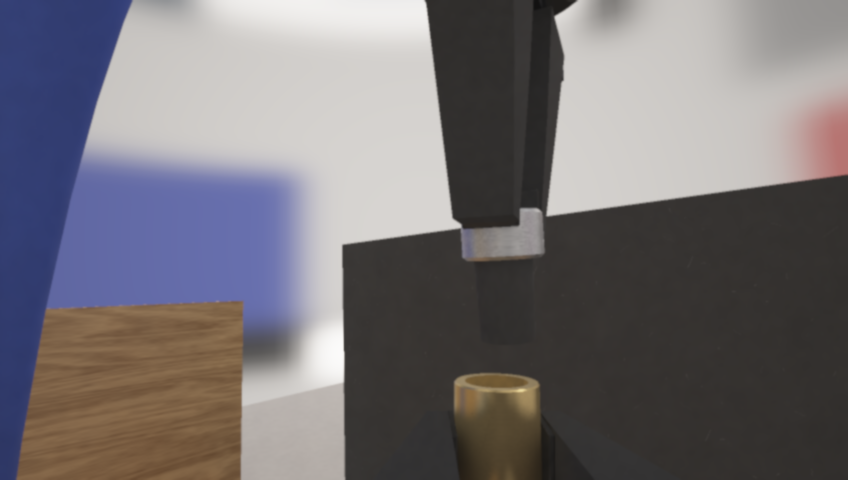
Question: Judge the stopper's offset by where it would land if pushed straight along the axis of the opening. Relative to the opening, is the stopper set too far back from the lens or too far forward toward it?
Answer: Too far back from the lens, 2.9 mm.
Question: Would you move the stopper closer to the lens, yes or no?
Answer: Yes
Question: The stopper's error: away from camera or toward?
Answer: Away from the camera.
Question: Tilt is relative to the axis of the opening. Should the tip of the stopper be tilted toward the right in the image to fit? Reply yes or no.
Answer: no
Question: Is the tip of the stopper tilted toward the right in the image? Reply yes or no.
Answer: yes
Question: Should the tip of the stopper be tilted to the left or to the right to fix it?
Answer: The tip should be tilted to the left.
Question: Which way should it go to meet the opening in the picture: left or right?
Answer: Left
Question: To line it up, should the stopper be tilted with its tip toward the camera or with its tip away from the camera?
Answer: Tilt it 6.2° with its tip toward the camera.
